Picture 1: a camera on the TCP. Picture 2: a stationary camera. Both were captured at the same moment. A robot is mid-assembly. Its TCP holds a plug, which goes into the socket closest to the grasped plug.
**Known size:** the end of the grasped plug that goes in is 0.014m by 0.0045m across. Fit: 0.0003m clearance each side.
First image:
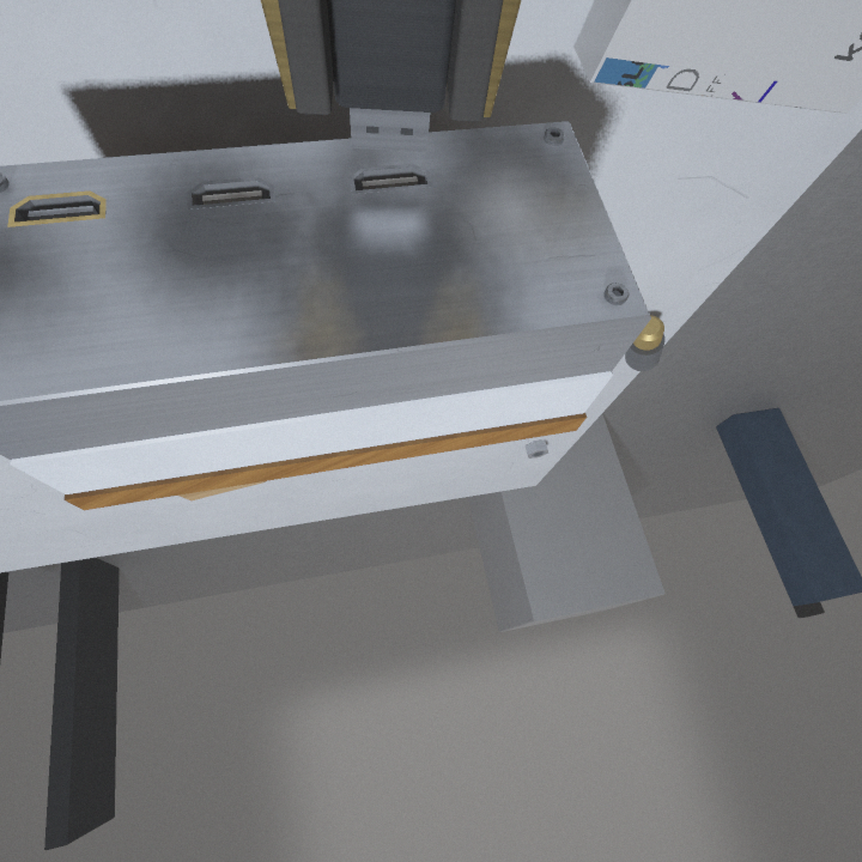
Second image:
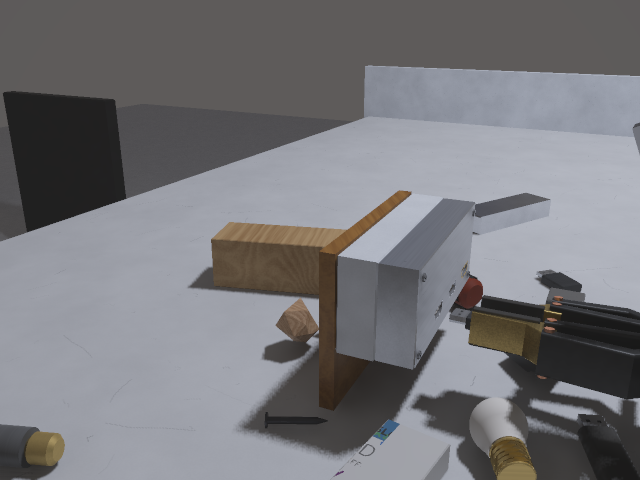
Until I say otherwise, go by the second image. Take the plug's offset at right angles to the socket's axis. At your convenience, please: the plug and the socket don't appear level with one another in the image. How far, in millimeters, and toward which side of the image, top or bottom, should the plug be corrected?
Toward the top, 1 mm

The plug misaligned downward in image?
Yes

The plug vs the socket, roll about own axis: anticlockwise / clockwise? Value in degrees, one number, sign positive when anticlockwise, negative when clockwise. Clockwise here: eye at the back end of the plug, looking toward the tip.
-10

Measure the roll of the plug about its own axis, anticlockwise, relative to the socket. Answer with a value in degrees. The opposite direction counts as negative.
-10

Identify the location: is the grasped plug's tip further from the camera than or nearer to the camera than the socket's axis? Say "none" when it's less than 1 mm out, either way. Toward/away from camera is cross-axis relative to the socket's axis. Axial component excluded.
none

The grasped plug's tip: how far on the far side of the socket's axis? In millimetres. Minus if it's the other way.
0
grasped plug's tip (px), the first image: [389, 142]
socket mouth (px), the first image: [390, 178]
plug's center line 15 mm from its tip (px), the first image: [390, 62]
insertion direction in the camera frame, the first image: [-0.07, 0.40, 0.92]
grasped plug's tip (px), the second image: [452, 315]
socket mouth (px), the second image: [438, 311]
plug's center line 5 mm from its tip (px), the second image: [461, 317]
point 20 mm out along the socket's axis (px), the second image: [475, 318]
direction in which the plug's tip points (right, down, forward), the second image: [-0.90, -0.15, 0.41]
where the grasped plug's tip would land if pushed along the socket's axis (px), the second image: [438, 312]
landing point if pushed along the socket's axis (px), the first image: [389, 175]
